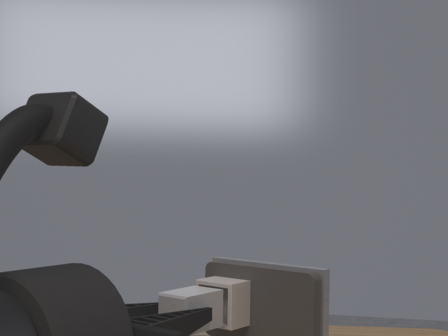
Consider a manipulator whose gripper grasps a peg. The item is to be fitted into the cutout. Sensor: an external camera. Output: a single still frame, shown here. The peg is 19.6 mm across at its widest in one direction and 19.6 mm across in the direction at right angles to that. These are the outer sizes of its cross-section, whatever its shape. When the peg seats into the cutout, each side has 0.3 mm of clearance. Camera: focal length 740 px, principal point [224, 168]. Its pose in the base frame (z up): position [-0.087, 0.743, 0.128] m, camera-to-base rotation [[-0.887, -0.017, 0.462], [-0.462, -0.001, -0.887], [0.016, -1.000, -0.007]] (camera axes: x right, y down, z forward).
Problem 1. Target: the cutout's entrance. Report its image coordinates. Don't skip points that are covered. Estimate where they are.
[212, 304]
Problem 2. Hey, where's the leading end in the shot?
[209, 305]
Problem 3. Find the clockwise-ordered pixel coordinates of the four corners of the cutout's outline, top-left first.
[198, 284], [228, 288], [227, 325], [198, 320]
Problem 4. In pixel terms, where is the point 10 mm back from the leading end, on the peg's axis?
[198, 308]
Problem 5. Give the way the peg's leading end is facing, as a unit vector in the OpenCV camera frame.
[0.60, 0.00, 0.80]
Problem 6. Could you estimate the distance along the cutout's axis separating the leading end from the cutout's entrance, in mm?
2.8 mm
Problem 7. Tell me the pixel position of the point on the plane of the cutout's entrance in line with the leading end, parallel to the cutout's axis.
[213, 304]
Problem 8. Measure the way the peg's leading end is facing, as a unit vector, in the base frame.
[-0.16, -0.99, 0.00]
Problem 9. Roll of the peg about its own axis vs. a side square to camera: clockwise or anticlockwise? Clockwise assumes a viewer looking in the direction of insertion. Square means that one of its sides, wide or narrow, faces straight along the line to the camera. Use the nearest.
Clockwise
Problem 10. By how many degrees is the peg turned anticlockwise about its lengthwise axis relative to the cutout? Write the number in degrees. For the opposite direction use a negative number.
0.0
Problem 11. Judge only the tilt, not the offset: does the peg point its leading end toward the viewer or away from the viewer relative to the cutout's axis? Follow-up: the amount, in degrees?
Toward, 0.2°
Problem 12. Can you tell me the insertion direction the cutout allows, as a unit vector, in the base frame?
[-0.16, -0.99, 0.00]
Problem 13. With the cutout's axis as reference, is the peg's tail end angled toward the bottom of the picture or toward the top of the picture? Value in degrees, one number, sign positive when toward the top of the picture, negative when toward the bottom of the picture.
+0.1
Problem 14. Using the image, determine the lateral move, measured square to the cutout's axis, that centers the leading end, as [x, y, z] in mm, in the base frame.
[0.1, 0.0, -0.1]
